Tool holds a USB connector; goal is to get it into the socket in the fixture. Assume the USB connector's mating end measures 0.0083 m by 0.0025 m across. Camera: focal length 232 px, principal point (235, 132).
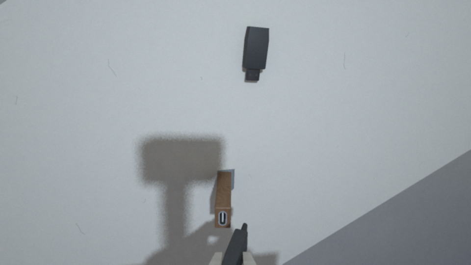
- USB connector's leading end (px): (245, 228)
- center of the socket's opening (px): (222, 218)
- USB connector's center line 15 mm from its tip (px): (236, 251)
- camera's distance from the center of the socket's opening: 13.9 cm
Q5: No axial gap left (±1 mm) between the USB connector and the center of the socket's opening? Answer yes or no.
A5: no
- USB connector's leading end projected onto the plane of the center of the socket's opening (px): (244, 219)
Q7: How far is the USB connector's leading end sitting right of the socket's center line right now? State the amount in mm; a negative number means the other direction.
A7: 12.4
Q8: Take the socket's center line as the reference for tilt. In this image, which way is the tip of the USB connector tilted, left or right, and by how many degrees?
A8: Right, 18 degrees
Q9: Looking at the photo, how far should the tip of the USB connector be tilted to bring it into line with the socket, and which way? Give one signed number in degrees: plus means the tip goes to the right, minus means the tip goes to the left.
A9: -18°
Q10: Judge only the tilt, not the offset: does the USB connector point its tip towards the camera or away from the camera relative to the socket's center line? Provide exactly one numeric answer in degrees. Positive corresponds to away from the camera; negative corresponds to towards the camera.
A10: 2
